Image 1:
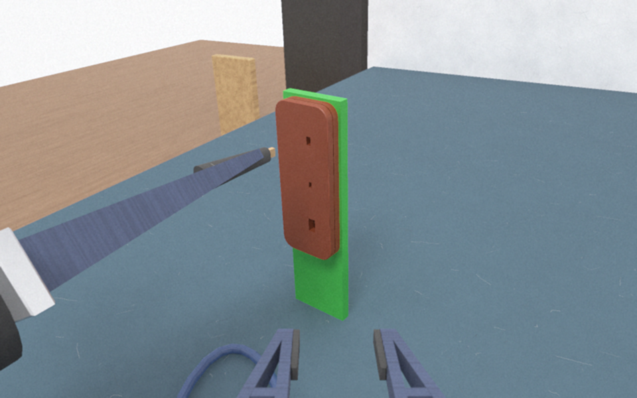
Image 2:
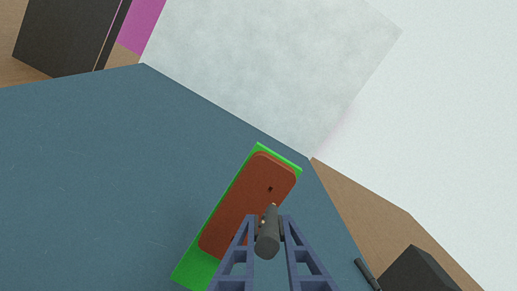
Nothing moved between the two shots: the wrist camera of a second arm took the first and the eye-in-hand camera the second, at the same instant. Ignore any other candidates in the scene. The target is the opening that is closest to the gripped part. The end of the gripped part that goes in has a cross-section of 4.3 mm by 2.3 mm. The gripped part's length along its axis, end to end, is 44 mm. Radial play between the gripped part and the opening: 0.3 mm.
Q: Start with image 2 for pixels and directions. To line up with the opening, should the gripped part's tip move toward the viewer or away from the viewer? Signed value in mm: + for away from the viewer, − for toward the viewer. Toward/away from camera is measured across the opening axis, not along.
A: 3
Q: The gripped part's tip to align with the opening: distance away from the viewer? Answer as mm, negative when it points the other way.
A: 3
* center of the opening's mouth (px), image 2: (269,189)
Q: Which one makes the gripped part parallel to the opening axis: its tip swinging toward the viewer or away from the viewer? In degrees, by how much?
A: toward, 3°
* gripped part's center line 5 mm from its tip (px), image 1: (266,154)
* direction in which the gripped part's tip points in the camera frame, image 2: [0.11, -0.24, 0.96]
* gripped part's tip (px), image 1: (273,151)
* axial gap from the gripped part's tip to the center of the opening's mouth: 28 mm
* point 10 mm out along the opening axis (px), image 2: (269,196)
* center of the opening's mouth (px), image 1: (308,141)
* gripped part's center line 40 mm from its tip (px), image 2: (267,243)
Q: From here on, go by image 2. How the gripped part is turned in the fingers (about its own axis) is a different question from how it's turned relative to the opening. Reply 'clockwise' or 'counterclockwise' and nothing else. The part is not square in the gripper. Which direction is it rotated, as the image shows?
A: clockwise
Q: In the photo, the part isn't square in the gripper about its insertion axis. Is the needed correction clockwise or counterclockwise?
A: Counterclockwise
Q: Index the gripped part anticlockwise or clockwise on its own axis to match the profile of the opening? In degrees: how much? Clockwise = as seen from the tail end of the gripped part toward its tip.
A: Unclear from this view: somewhere between 16° clockwise and 23° anticlockwise. I'd look again from closer, or from another side.
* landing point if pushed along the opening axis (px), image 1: (308,135)
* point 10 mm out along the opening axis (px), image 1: (296,146)
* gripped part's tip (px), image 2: (272,205)
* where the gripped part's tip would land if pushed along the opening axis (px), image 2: (272,186)
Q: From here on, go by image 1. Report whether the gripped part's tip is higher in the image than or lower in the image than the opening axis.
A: higher
